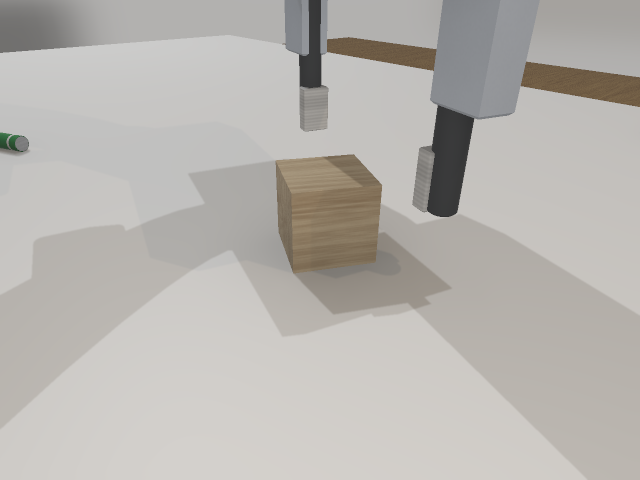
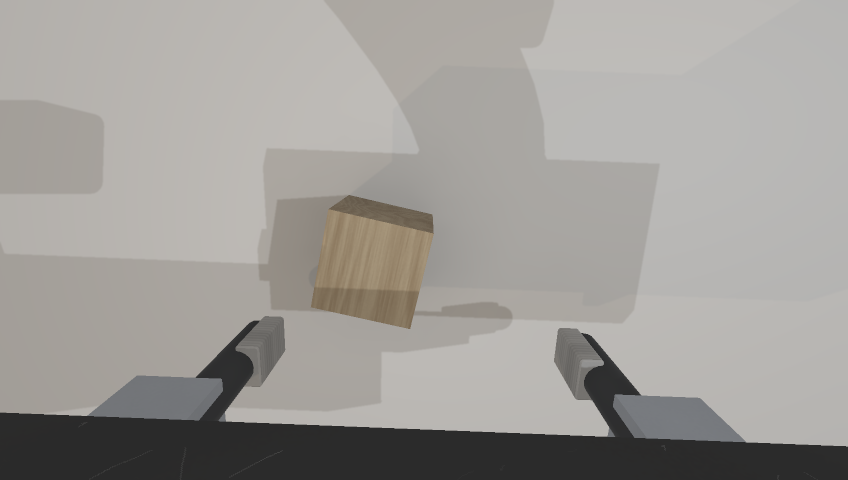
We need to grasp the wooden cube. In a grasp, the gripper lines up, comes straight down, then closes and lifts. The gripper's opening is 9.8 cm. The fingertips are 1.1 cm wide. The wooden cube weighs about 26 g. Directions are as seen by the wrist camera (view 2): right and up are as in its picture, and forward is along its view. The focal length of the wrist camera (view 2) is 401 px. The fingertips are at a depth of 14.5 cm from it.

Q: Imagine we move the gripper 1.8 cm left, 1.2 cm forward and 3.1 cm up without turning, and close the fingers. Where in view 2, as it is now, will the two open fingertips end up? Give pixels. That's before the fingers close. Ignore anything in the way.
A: (249, 248) and (498, 258)

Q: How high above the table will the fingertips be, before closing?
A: 1.1 cm

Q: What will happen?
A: It's held firmly, and lifts cleanly.

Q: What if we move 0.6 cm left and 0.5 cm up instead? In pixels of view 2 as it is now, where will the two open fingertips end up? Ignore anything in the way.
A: (269, 320) and (540, 331)

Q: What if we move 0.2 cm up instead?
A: (284, 329) and (555, 340)

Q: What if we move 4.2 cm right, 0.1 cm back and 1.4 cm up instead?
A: (400, 294) and (672, 305)

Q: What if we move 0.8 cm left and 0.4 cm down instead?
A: (261, 345) and (532, 356)

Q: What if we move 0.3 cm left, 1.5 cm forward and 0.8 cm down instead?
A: (289, 346) and (534, 355)
